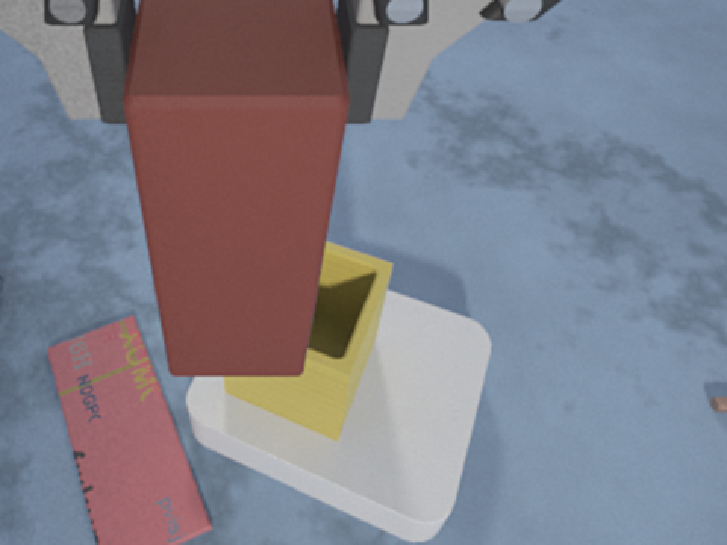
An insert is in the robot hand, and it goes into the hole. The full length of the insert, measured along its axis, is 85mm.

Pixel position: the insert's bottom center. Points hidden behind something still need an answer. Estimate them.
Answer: (236, 318)
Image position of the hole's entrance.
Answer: (307, 292)
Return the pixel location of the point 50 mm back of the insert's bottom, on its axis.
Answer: (236, 185)
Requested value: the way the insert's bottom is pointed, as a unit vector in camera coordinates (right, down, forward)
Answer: [0.00, 0.66, 0.75]
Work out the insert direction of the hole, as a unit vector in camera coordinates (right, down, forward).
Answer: [0.04, 0.68, 0.73]
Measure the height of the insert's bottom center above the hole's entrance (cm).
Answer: 1.73 cm
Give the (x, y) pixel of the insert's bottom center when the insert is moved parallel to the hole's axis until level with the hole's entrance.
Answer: (238, 352)
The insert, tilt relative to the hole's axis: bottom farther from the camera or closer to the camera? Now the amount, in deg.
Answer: Farther, 1°
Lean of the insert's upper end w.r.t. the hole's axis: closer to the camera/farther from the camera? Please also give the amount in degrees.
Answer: Closer, 1°
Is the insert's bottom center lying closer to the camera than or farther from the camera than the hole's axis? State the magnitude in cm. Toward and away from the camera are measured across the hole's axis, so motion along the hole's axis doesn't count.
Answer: Closer, 1.93 cm
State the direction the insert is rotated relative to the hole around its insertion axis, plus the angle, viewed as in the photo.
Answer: counterclockwise, 25°
